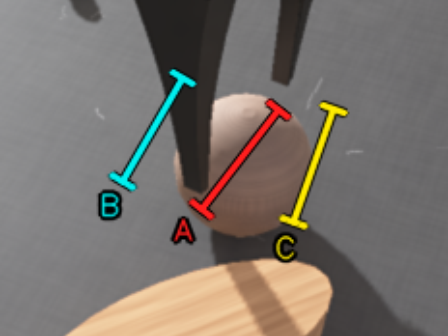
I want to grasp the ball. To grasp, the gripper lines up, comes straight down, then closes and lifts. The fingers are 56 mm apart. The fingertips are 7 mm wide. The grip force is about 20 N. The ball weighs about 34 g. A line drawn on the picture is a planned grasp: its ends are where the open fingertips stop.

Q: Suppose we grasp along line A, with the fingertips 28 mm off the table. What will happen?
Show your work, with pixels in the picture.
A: Open fingertips: [201, 209] and [278, 109]
Way in: clear.
The fingers overlap it by 20 mm from their tips.
Width at the pads: 46 mm
Once gripped, the pads press on it about 10° from head-on.
Weight: about 34 g
Center of mass: [243, 166], 1 mm horizontally from the middle of where it's gripped
The pads can hold that.
Answer: It's held firmly, and lifts cleanly.
